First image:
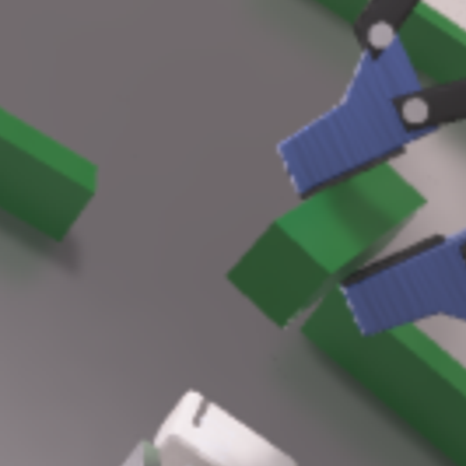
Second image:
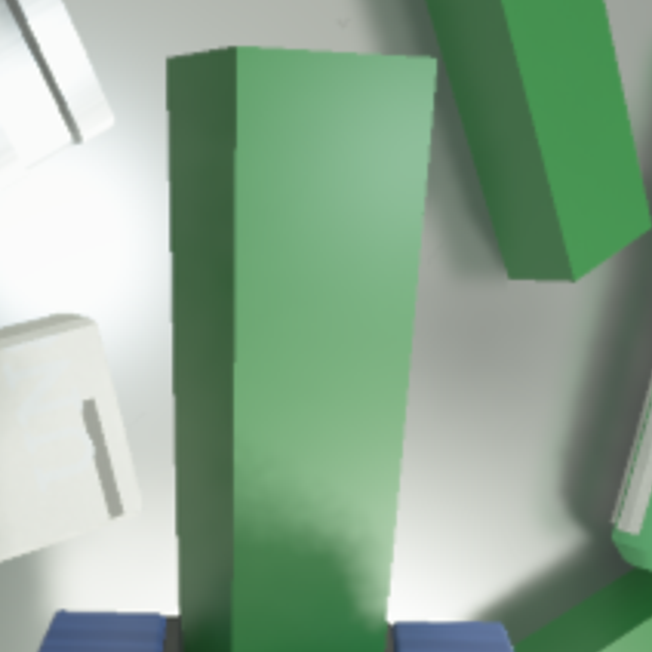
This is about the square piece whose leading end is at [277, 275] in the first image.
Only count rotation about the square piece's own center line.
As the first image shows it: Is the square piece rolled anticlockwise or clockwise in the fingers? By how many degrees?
23 degrees anticlockwise
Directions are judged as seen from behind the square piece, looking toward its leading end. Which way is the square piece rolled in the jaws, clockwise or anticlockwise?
clockwise
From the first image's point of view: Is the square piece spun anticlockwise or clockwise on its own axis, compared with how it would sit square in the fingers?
anticlockwise
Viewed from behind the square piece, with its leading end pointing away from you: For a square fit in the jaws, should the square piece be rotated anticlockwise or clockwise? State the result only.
anticlockwise
